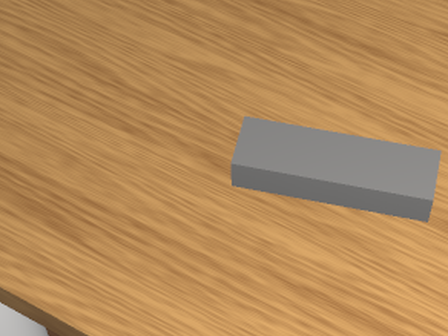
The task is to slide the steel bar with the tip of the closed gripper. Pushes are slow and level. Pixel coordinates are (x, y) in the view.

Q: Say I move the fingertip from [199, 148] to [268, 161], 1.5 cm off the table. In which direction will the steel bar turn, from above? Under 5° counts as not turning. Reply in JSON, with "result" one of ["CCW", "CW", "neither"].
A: {"result": "neither"}
